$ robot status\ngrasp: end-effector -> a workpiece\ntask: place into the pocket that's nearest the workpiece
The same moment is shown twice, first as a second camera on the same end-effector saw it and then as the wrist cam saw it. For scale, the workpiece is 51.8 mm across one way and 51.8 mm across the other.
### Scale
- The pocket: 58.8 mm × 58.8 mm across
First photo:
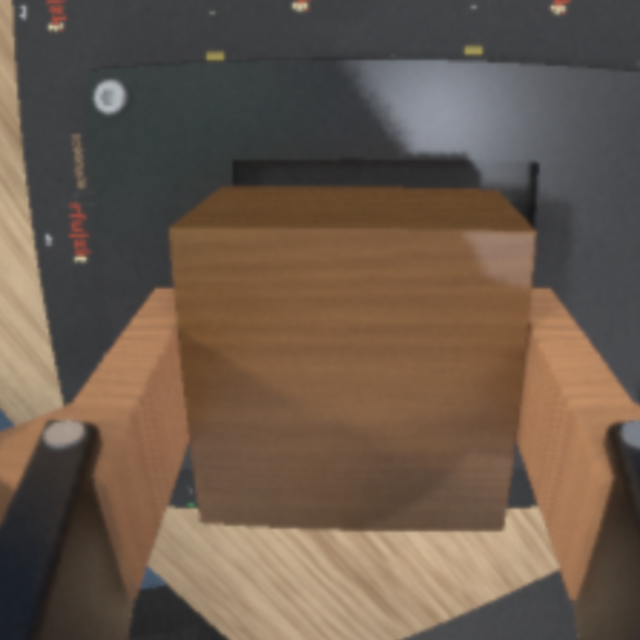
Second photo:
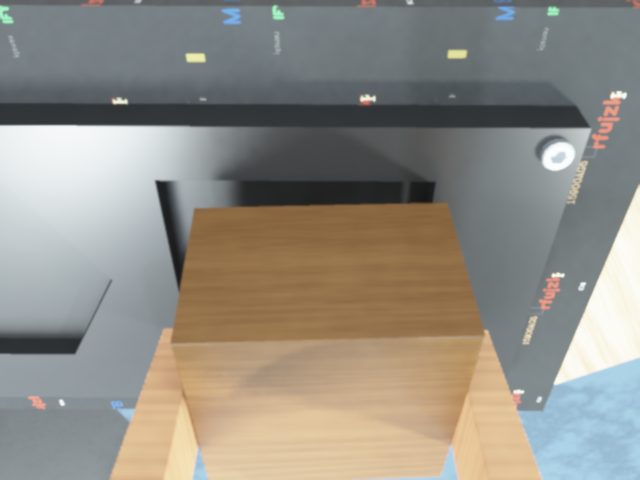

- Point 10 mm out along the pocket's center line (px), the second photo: x=296, y=312

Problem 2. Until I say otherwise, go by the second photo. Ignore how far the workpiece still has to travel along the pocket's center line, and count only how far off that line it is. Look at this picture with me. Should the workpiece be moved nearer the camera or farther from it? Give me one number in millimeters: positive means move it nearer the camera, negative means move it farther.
-1.5 mm

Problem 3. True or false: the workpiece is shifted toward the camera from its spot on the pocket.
True
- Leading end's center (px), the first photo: x=358, y=317
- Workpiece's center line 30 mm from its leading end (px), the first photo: x=351, y=384
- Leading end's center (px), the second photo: x=320, y=288

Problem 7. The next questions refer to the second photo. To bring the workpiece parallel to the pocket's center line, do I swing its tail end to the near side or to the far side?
Near side

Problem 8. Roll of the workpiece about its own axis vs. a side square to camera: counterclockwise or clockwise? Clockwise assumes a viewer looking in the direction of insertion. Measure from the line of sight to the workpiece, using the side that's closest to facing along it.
Clockwise
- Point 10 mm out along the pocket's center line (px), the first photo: x=387, y=324
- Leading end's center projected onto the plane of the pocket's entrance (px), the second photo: x=321, y=277
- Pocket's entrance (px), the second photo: x=298, y=281
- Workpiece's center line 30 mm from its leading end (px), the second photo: x=326, y=402
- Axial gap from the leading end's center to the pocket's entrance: 3.8 mm

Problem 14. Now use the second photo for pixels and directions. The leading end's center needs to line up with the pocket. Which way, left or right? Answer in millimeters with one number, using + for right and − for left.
-5.4

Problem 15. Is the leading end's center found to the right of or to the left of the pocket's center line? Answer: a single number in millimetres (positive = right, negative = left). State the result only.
5.4

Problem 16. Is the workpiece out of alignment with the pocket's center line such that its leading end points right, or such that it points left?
Left

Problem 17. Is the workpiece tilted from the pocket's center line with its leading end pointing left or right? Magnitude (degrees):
Left, 2.3°
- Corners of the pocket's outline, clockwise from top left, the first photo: x=231, y=160, x=539, y=162, x=513, y=424, x=249, y=425
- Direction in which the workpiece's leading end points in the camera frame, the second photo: [-0.03, -0.69, 0.72]
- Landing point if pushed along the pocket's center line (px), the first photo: x=357, y=309
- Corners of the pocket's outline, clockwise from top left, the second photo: x=154, y=180, x=436, y=181, x=408, y=358, x=192, y=357
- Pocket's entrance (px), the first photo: x=385, y=303
